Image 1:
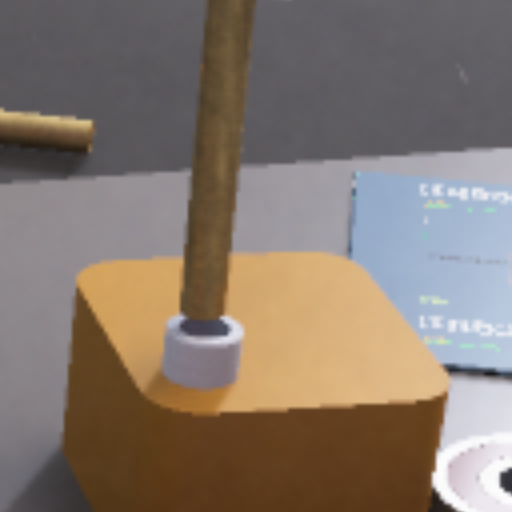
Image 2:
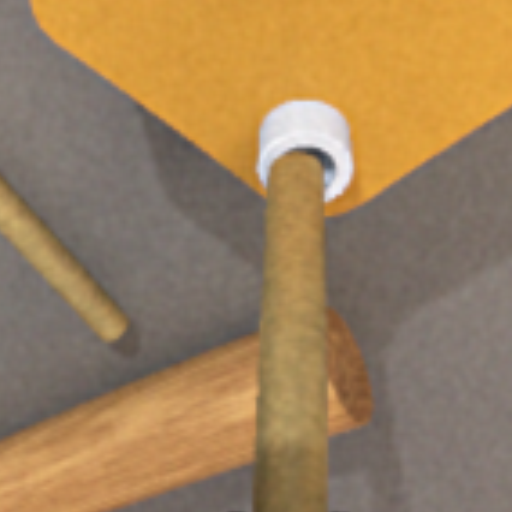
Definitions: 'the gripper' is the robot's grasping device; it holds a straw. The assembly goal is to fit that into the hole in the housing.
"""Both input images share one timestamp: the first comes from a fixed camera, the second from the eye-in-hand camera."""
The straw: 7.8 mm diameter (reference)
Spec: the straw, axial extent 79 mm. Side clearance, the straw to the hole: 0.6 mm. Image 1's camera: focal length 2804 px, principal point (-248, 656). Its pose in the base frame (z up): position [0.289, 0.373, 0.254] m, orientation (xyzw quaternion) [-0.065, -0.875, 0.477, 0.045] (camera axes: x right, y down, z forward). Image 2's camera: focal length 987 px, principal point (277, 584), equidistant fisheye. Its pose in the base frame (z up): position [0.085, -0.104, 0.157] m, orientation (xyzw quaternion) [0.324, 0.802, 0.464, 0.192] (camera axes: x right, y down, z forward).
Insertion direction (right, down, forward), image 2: [0.01, -0.87, 0.49]
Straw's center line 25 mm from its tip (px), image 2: (293, 299)
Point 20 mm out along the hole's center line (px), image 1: (217, 218)
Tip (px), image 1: (202, 310)
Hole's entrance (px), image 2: (305, 171)
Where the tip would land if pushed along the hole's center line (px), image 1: (200, 323)
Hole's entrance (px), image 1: (204, 327)
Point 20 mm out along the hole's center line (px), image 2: (307, 264)
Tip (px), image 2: (296, 174)
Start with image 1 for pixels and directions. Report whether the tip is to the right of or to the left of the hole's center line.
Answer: Left
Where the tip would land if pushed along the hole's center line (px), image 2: (296, 165)
